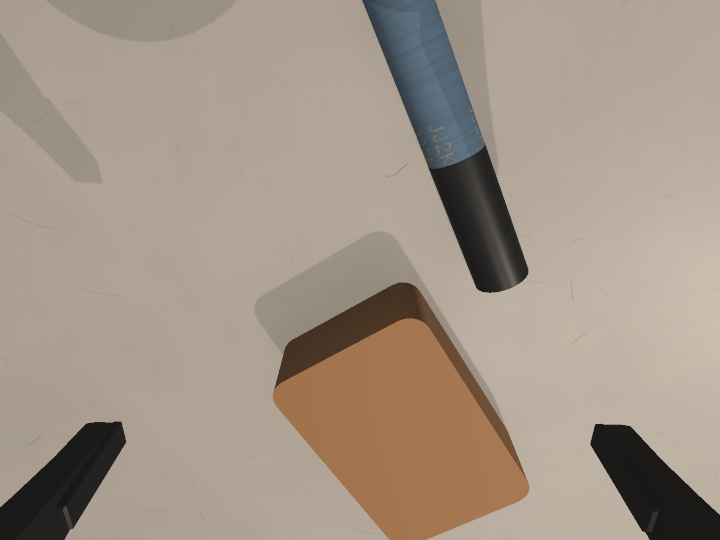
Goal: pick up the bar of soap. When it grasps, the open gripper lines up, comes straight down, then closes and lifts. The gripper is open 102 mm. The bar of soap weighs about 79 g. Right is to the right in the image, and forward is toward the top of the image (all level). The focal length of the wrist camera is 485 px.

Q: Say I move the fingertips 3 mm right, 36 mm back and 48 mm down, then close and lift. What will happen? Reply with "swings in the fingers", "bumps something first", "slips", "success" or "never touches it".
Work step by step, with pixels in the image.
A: Open fingertips: (216, 416) and (518, 417)
Their height above the table: 11 mm
Way in: clear.
The fingers overlap it by 13 mm from their tips.
Width at the pads: 60 mm
Once gripped, the pads press on it about 25° from head-on.
Weight: about 79 g
Center of mass: (404, 420), 0 mm horizontally from the middle of where it's gripped
The pads can hold that.
Answer: success

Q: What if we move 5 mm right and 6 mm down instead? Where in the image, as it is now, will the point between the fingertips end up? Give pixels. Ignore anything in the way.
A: (379, 413)

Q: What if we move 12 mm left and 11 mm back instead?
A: (307, 469)

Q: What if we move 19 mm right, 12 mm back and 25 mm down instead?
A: (427, 401)

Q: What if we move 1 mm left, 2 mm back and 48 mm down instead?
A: (356, 328)

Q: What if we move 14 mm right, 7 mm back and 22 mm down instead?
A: (411, 393)
